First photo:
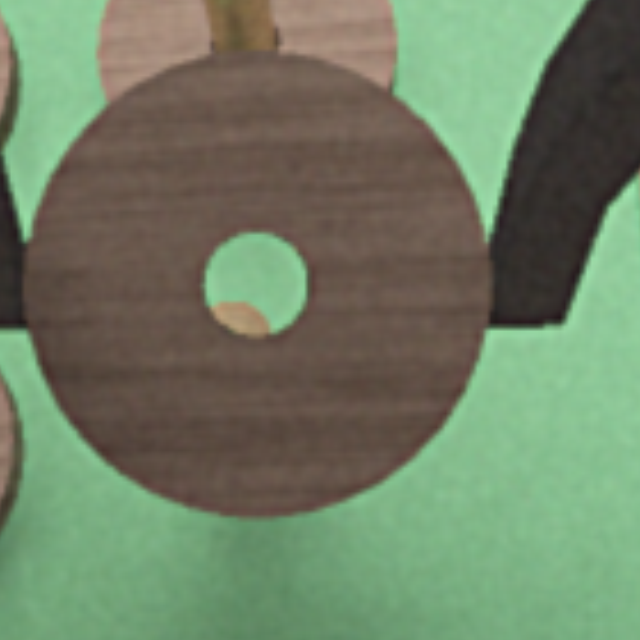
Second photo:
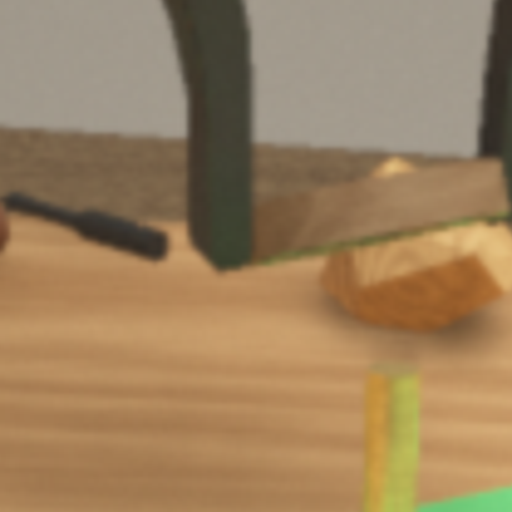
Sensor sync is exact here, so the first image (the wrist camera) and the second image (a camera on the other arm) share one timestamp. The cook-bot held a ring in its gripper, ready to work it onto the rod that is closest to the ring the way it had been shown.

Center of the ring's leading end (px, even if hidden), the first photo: [255, 284]
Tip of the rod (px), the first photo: [231, 340]
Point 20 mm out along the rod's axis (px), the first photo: [205, 267]
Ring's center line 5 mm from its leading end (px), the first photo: [256, 285]
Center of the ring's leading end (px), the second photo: [374, 242]
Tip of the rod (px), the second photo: [393, 368]
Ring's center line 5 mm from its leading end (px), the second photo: [365, 198]
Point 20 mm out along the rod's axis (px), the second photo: [398, 200]
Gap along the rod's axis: 15.5 mm
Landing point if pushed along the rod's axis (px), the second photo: [371, 372]
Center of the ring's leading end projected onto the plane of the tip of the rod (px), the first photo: [270, 338]

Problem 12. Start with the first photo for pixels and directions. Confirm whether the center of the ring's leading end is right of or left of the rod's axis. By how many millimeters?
3.0 mm right

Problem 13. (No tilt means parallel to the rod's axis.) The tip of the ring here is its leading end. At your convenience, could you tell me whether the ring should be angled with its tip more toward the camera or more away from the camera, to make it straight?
Toward

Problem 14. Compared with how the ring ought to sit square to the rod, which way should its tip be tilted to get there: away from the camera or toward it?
Toward it

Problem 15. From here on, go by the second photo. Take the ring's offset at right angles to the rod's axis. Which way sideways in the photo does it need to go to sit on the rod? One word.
right

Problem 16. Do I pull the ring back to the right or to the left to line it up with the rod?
right
